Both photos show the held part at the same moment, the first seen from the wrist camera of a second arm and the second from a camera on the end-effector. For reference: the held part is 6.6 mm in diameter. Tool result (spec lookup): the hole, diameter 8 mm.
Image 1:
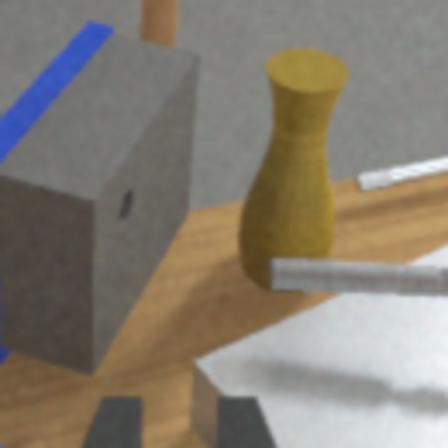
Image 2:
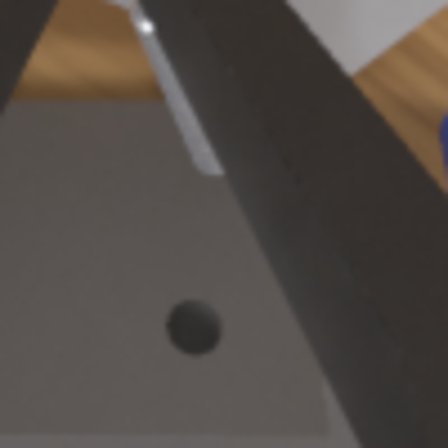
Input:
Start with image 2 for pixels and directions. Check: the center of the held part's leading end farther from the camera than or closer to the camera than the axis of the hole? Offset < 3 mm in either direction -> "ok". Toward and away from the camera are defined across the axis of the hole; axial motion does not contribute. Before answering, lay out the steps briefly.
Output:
Image 2: leading end at (218, 153), hole at (194, 327)
Image 1: leading end at (270, 272), hole at (126, 207)
Let g be the gap along the axis, d the offset away from image 2's camera, and s the offset to the right in image 2
s ≈ 1.4 mm
In image 2 it looks 20.6 mm out along the axis: 0.46 g + 0.89 d - 0.01 s = 20.6
In image 1 it looks 33.5 mm out along the axis: 0.96 g + 0.16 d - 0.24 s = 33.5
Solving: g = 34.3 mm, d = 5.4 mm
Answer: Farther
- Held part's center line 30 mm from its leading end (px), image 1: (412, 280)
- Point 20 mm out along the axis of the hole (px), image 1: (211, 230)
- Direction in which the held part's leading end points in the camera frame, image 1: [-1.00, -0.04, 0.08]
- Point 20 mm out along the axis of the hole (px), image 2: (200, 250)
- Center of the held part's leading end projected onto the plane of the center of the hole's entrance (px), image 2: (207, 290)
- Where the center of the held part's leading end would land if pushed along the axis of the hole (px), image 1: (122, 231)
